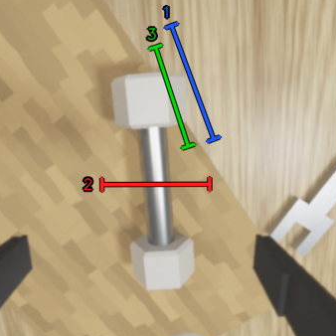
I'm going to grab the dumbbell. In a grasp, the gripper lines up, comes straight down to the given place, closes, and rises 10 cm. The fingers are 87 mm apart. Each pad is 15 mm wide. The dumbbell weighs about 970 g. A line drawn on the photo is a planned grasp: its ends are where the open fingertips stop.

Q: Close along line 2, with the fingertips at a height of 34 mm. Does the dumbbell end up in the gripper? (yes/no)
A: no
